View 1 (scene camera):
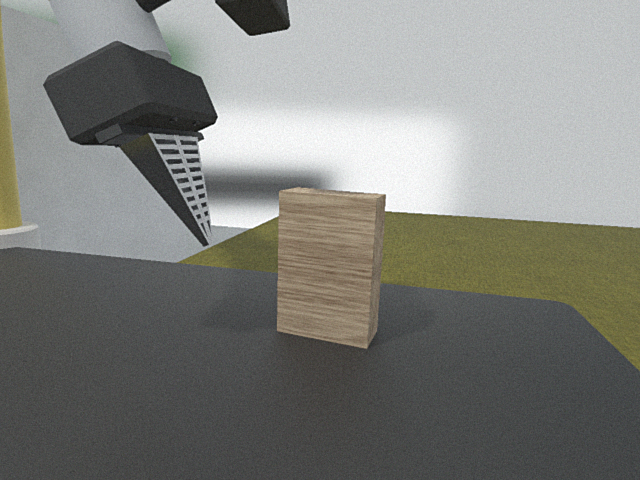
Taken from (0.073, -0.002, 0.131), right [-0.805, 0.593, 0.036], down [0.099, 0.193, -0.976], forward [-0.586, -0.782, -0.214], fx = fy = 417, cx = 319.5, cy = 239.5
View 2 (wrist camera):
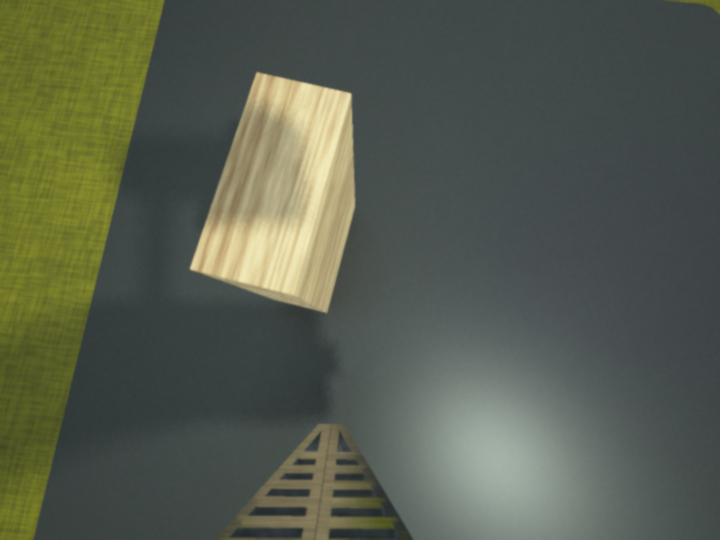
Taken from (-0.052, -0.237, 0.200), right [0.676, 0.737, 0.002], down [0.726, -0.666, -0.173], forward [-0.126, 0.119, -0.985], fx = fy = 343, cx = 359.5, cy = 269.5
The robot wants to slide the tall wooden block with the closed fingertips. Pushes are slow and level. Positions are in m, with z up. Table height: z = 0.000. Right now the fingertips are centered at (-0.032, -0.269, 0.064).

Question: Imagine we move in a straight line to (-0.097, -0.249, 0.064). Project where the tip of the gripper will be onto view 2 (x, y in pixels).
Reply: (264, 267)

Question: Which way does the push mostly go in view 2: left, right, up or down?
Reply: up

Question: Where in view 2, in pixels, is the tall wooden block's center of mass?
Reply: (301, 226)

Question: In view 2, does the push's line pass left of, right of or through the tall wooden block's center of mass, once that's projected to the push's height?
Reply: Left of it

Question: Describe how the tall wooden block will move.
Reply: It slides, and turns clockwise by about 10° (seen from above).

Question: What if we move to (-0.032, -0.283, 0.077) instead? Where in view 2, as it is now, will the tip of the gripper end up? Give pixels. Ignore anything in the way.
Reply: (298, 469)

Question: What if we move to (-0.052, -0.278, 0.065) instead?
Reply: (278, 407)

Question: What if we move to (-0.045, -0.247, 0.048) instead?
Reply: (353, 359)

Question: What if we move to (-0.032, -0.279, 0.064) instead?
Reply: (311, 449)

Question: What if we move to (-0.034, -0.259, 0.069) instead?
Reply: (348, 409)

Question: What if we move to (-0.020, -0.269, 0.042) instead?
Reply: (355, 438)

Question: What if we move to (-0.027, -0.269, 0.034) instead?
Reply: (345, 420)
